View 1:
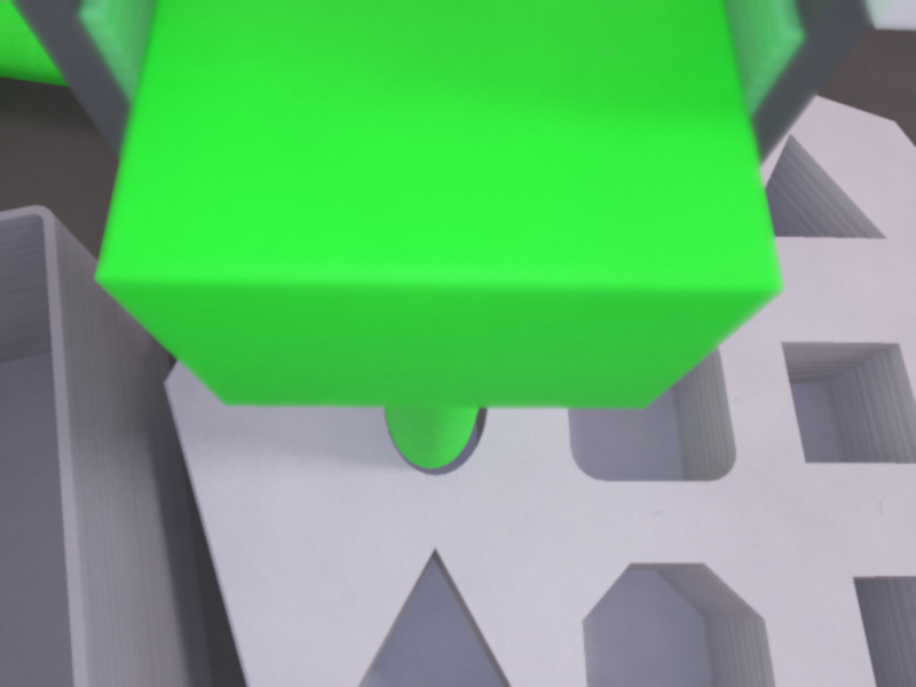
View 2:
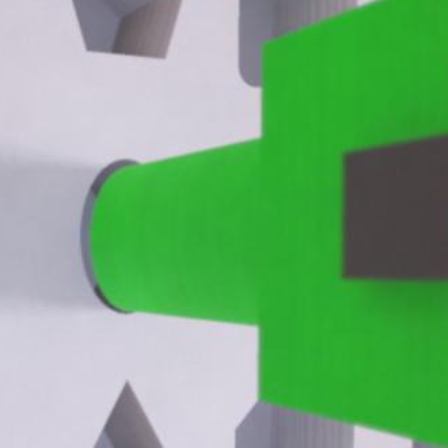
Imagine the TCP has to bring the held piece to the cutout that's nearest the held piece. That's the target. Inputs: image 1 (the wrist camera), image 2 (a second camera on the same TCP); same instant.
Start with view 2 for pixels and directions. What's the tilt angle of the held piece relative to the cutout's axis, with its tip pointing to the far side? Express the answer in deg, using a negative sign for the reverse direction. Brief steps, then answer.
Tip at (128,239)
50 mm back along its center line: (242,233)
If it were straight, that would be at (242,231)
The difference has a component of 0.1 px to the far side
At about 3.81 px/mm, that's 0.1 / 3.81 = 0.0 mm
Its rear end leans asin(0.0 / 50) = 0° that way
Answer: 0
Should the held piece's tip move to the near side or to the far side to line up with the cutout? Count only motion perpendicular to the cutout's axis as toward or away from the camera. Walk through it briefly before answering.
View 2: tip at (128,239), cutout at (126,236)
View 1: tip at (431,396), cutout at (436,397)
Let g be the gap along the axis, d the offset away from view 2's camera, and s the offset downward in view 2
s ≈ 0.8 mm
In view 2 it looks 0.4 mm out along the axis: 0.49 g + 0.87 d = 0.4
In view 1 it looks -1.4 mm across the axis (right is positive): 0.99 d + 0.12 s = -1.4
Solving: g = 3.5 mm, d = -1.5 mm
Answer: far side
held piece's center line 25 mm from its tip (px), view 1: (432,367)
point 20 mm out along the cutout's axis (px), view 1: (437,374)
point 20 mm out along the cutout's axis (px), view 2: (165,233)
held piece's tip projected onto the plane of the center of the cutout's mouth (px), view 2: (122,240)
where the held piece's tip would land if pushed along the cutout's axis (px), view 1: (430,400)
